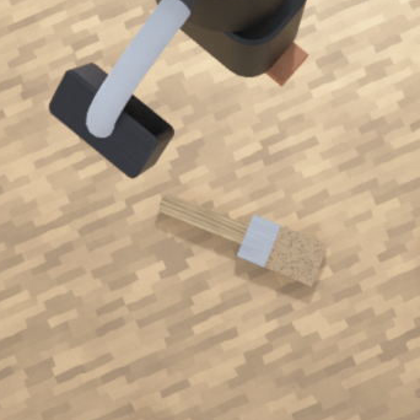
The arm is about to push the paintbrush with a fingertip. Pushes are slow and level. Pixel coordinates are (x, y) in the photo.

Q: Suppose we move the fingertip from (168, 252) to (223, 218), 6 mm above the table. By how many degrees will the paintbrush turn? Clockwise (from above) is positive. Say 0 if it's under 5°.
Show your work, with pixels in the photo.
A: In the photo, it goes mostly right.
The center of mass is at (251, 237).
The push's line passes above the center of mass.
Pushing right, above the center of mass, turns it clockwise.
Answer: 20
